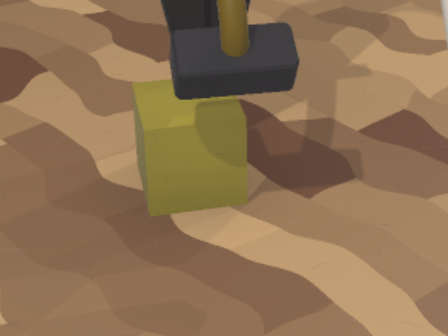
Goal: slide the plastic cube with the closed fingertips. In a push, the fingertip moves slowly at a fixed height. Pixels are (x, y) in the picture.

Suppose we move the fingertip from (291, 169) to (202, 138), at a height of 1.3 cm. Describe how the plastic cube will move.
It slides, and turns counterclockwise by about 20° (seen from above).
